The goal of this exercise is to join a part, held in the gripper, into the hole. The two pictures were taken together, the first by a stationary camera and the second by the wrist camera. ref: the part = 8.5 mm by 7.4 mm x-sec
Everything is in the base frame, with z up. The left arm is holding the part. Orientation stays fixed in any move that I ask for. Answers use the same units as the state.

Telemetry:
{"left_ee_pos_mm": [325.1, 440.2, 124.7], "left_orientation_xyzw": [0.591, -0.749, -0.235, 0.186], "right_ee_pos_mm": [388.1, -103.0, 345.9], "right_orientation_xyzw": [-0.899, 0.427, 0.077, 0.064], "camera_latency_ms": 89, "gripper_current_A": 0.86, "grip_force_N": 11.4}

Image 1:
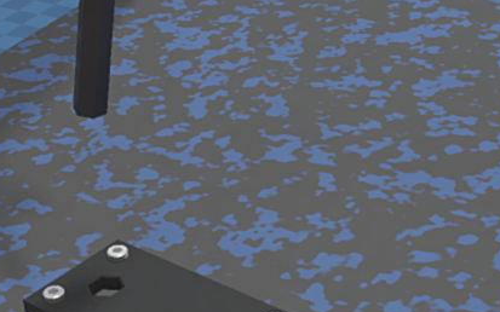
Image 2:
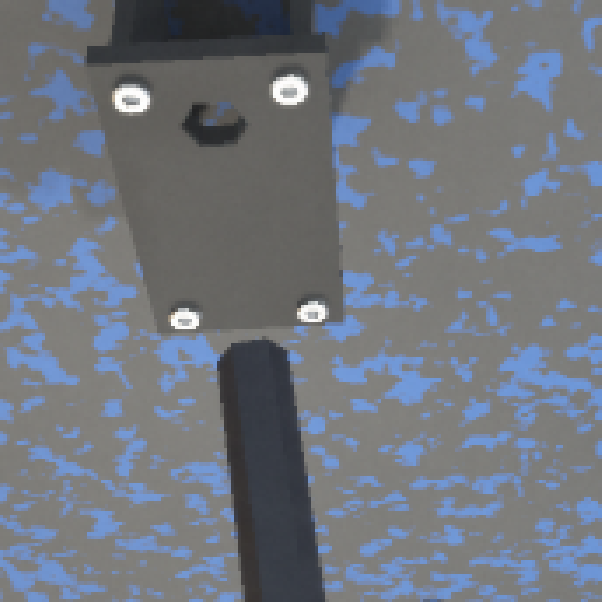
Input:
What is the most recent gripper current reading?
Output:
0.86 A
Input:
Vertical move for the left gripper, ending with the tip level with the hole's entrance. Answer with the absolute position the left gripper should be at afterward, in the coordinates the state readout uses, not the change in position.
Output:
[325.1, 440.2, 80.4]
